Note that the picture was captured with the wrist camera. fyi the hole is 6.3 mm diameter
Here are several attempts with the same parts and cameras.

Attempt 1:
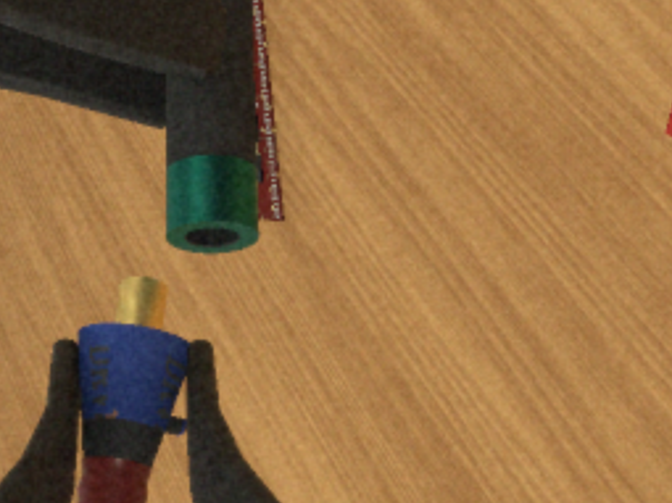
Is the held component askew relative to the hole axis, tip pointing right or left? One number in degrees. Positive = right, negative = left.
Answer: 8
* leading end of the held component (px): (144, 283)
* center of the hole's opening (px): (212, 237)
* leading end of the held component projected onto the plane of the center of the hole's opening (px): (145, 257)

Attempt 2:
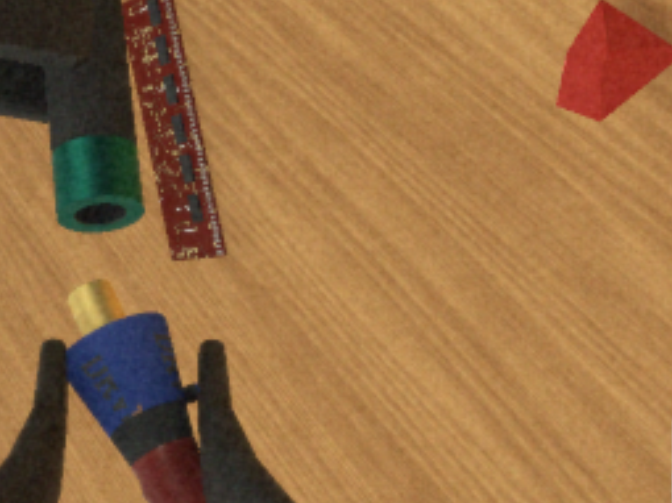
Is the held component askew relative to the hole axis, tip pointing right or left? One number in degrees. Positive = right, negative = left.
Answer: -18
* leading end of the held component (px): (88, 291)
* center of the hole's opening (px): (100, 214)
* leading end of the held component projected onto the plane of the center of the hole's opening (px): (81, 216)

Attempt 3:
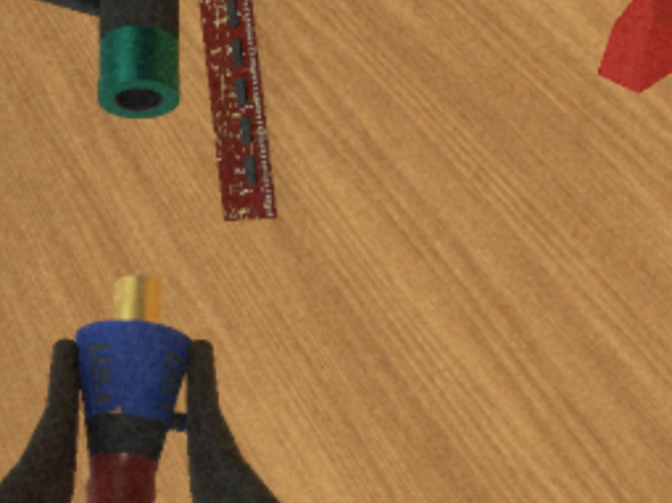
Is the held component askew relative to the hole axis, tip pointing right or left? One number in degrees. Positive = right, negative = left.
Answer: 4
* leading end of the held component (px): (139, 284)
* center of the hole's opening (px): (138, 100)
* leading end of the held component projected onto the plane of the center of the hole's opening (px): (140, 74)
